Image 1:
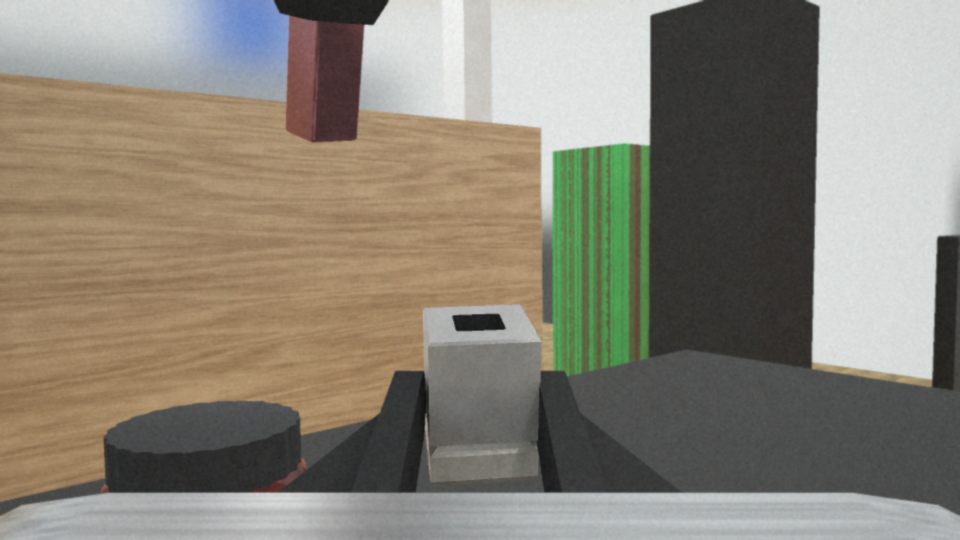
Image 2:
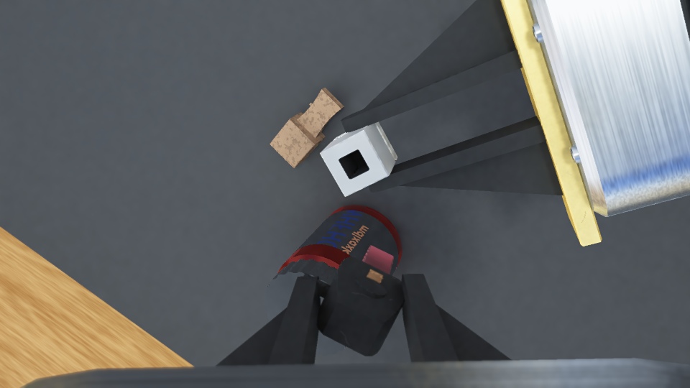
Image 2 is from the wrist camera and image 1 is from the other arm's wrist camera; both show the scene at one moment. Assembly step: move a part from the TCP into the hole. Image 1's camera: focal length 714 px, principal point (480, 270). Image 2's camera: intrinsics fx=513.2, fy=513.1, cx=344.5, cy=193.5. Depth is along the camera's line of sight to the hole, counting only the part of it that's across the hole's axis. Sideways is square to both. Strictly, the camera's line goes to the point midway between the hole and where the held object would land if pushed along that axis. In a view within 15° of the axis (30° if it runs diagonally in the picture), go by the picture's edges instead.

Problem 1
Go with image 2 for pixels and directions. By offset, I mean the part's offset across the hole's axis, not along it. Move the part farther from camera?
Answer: No
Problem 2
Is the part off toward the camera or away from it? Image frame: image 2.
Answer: away
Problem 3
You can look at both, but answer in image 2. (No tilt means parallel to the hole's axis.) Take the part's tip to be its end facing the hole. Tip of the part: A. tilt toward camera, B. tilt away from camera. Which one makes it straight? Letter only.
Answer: A
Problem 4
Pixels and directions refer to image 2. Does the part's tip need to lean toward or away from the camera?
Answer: It needs to lean toward the camera.
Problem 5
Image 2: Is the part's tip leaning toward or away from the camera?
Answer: It's leaning away from the camera.
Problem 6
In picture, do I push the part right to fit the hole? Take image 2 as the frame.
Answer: No
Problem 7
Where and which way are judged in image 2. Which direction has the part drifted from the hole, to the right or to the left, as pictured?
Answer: It has drifted to the right.
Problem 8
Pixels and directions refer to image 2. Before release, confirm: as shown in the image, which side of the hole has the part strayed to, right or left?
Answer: Right
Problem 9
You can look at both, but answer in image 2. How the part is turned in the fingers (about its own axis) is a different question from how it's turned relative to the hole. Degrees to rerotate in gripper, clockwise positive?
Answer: -26°
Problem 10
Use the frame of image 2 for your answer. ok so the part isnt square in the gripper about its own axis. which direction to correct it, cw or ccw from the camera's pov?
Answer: ccw
